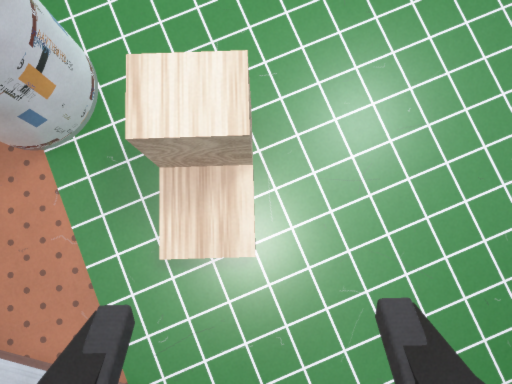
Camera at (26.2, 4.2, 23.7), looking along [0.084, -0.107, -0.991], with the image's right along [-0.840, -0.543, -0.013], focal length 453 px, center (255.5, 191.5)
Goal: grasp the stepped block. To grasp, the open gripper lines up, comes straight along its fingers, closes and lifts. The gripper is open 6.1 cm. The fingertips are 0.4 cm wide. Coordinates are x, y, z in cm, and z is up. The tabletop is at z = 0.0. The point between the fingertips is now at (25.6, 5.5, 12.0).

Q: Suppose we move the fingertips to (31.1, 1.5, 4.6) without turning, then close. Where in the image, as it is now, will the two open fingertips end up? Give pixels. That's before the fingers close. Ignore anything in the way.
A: (129, 140) and (270, 136)

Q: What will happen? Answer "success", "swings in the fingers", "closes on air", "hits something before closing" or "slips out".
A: success

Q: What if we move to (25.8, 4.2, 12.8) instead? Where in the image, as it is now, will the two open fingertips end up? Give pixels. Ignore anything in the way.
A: (148, 268) and (405, 261)

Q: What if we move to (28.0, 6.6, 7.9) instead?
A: (90, 286) and (268, 282)
